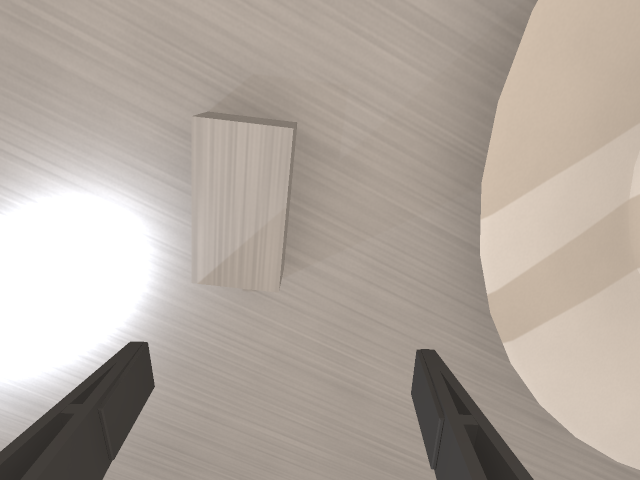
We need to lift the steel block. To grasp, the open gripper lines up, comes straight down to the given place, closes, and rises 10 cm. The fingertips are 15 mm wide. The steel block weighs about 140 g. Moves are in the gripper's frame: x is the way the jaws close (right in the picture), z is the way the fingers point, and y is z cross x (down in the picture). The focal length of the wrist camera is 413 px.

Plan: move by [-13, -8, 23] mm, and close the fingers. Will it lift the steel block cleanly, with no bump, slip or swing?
No

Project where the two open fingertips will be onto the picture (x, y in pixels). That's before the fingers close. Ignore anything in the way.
[137, 295] and [361, 301]

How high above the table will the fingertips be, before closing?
5 mm

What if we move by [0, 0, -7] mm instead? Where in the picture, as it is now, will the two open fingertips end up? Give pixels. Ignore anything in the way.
[140, 383] and [419, 391]
